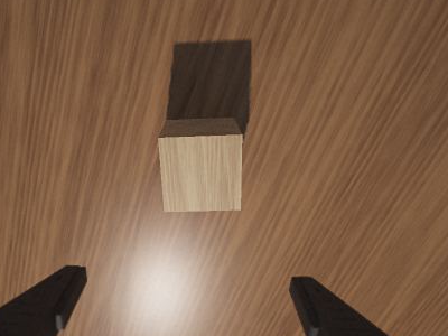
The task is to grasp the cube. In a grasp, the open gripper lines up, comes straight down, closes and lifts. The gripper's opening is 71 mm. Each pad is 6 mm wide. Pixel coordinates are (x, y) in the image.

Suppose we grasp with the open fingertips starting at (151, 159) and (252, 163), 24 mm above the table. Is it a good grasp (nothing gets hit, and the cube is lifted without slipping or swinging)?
Yes.
